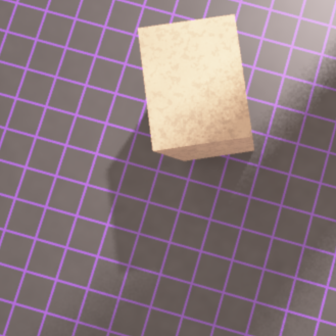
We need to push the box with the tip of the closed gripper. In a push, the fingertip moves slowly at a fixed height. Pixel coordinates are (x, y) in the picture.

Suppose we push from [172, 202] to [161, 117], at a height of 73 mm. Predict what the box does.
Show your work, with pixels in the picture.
In the picture, it goes mostly up.
The center of mass is at [205, 99]. Projected to the push's height, it's at [196, 84].
The push's line passes left of the center of mass.
Pushing up, left of the center of mass, turns it clockwise.
Answer: It slides, and turns clockwise by about 15° (seen from above).
